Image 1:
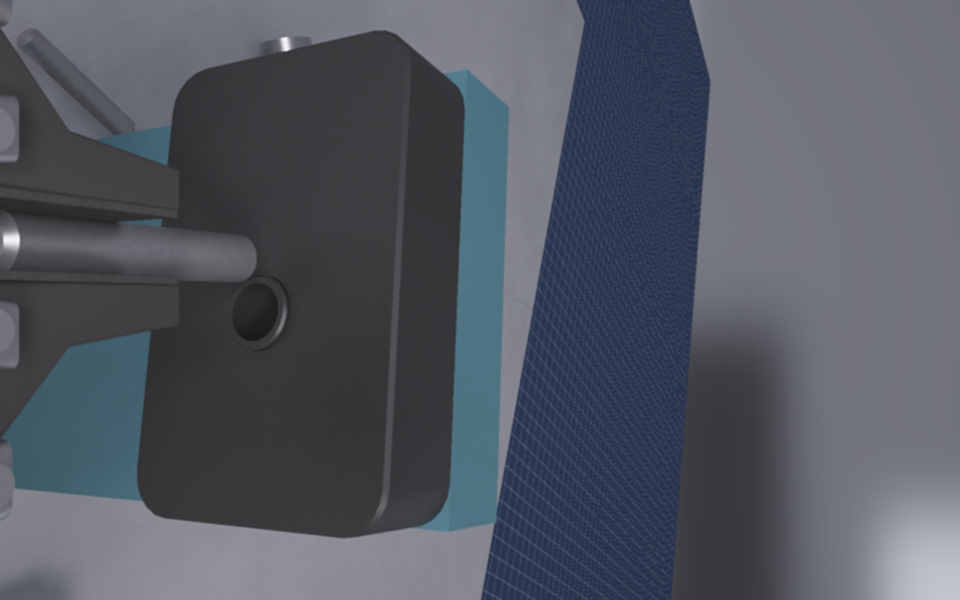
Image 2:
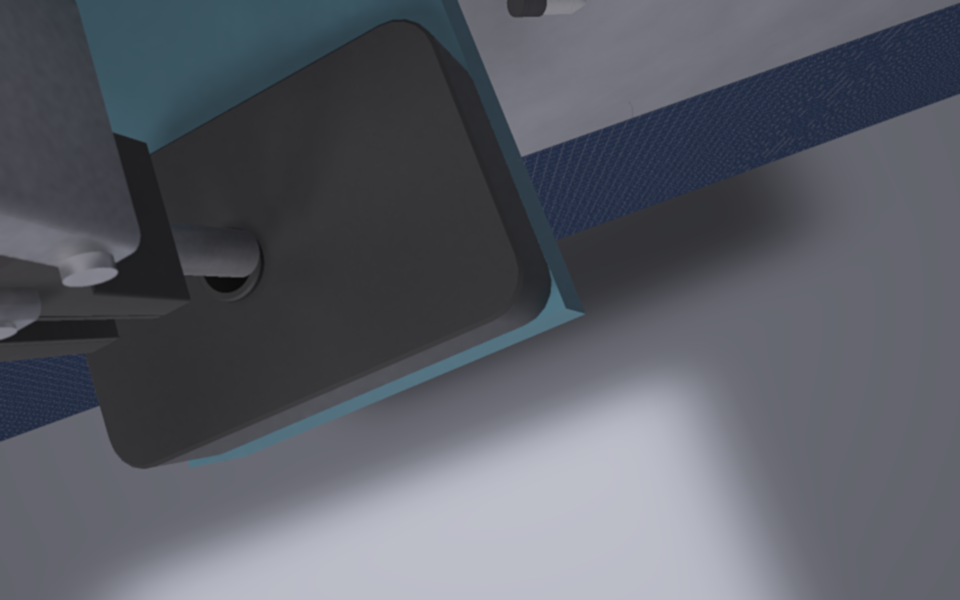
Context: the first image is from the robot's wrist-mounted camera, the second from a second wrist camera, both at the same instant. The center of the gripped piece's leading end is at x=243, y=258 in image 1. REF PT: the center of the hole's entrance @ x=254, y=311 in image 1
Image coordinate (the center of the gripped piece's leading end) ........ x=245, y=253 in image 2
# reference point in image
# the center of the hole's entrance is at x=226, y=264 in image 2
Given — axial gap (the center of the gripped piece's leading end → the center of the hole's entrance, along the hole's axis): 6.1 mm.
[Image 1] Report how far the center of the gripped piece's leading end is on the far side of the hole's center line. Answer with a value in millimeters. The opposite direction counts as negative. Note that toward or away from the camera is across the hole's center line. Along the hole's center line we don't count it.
-0.4
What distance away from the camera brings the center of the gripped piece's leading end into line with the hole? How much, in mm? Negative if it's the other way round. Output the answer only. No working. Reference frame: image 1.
+0.4
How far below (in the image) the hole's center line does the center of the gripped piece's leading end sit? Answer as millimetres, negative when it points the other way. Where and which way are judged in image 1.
-7.9
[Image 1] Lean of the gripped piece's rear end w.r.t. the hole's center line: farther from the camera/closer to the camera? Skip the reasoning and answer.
Closer
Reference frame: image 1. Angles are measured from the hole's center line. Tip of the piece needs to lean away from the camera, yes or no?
No
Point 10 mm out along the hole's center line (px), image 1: x=210, y=302
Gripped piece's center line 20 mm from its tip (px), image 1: x=141, y=251
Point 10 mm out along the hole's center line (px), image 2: x=188, y=257
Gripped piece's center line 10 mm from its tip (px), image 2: x=198, y=250
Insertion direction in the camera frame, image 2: [0.31, 0.06, 0.95]
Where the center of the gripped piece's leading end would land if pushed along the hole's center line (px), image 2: x=267, y=258
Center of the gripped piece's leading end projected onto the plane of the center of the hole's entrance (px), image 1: x=268, y=266
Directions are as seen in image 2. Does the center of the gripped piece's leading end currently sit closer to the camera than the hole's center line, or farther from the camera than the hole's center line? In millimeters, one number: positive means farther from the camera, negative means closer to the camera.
-7.6
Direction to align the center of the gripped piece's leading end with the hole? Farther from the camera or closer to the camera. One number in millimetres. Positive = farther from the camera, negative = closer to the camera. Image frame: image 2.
+7.6
